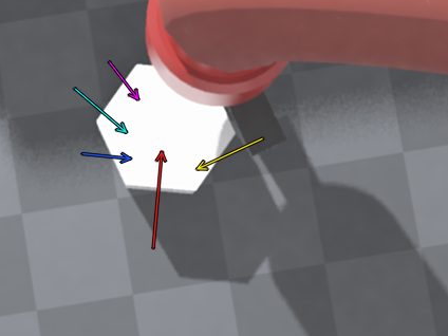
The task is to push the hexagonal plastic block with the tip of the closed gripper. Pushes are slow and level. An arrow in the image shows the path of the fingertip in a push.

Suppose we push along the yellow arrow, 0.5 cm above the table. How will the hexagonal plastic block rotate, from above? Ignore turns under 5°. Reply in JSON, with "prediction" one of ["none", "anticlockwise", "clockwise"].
{"prediction": "clockwise"}
